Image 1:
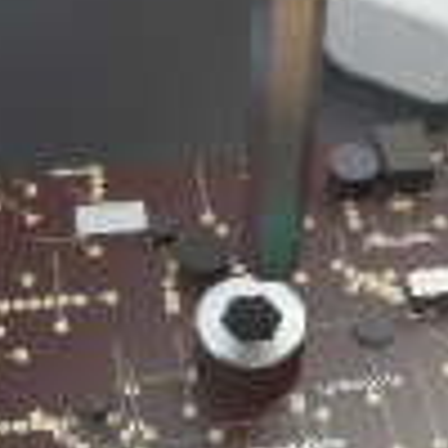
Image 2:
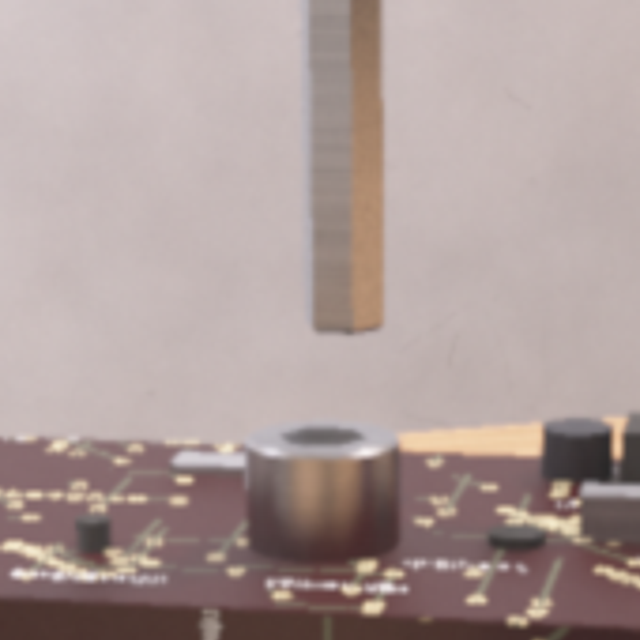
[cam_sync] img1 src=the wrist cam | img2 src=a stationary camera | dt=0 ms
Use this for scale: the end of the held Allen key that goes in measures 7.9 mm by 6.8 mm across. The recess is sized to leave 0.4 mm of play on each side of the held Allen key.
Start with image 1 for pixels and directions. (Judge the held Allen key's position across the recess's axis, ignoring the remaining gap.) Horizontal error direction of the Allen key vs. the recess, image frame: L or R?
R
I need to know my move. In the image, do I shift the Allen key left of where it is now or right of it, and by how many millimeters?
Left of it, 2 mm
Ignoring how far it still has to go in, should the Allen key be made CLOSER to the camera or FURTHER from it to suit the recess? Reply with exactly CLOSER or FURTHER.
CLOSER
